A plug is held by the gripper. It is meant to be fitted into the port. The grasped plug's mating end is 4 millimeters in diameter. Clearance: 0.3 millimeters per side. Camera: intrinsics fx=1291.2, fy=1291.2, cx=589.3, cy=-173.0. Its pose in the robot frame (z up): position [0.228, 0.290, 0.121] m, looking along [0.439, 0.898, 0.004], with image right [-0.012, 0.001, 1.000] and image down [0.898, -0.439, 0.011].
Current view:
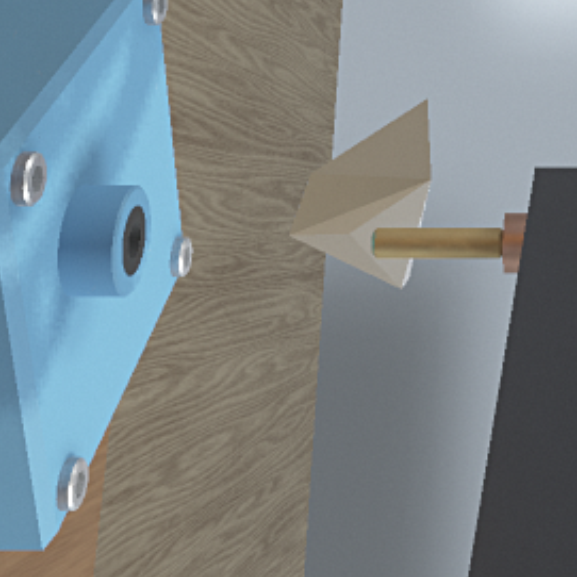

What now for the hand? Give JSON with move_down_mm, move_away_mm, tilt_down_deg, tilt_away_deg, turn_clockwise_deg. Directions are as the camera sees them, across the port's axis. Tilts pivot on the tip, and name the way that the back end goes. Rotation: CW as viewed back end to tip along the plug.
{"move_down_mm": 0.0, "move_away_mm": 0.0, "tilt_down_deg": 1, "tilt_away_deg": 0, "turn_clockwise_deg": 0}

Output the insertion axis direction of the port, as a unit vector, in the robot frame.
[0.00, 0.00, -1.00]

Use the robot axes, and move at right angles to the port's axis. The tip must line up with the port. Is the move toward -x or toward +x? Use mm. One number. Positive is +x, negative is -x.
0.0

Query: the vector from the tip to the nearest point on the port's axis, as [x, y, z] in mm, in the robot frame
[0.0, 0.0, 0.0]

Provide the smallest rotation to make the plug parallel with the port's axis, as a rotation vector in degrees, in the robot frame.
[0, 1, 0]

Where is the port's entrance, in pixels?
(134, 240)

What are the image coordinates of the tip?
(372, 242)

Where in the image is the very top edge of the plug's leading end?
(373, 232)

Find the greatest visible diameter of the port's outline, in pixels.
36

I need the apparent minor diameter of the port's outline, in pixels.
11

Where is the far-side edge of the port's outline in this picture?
(139, 240)

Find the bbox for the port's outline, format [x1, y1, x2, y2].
[128, 222, 139, 258]

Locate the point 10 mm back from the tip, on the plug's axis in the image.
(446, 242)

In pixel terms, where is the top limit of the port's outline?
(136, 222)

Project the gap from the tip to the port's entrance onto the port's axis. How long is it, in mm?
32.5 mm

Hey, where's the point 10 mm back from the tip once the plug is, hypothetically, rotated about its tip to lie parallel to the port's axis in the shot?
(446, 243)

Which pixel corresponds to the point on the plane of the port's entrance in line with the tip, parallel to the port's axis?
(134, 240)
